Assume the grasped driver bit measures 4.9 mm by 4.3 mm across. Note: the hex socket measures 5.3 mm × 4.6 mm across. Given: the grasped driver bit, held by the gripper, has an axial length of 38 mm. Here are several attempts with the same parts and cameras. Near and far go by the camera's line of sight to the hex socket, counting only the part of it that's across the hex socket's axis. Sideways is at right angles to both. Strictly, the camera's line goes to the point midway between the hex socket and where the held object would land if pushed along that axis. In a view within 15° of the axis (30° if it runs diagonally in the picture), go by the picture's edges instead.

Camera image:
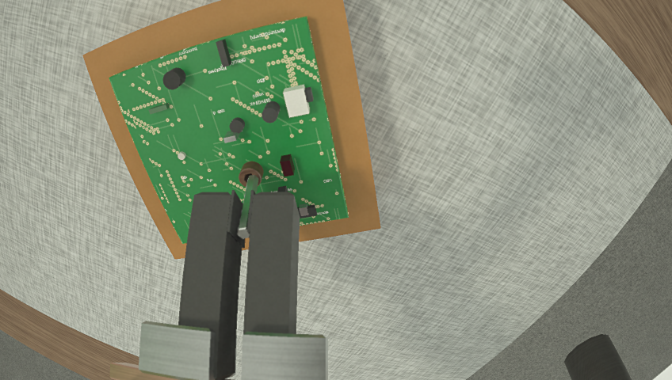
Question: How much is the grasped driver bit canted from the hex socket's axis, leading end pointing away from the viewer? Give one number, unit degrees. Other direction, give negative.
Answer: 3

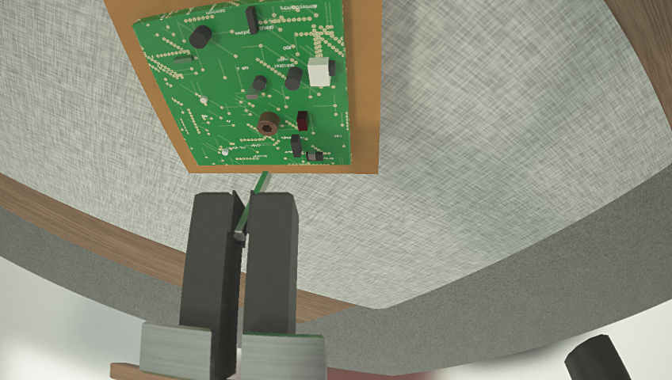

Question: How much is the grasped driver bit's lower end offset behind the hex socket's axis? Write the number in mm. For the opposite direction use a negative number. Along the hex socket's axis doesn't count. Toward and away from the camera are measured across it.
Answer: 0.6

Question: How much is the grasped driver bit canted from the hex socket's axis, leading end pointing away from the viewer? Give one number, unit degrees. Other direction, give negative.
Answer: 17

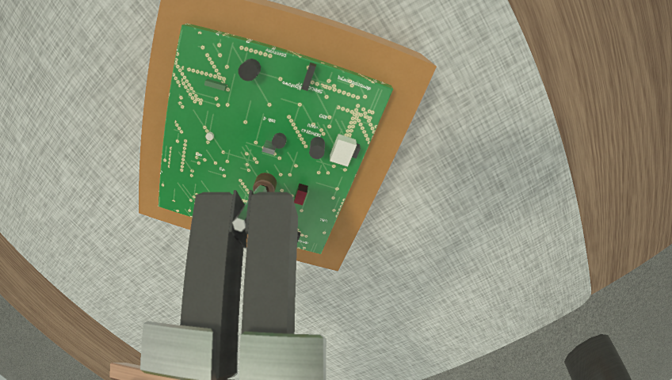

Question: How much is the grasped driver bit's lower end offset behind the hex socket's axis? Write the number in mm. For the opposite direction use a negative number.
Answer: -2.4

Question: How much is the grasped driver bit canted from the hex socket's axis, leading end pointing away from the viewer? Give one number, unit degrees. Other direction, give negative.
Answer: 14
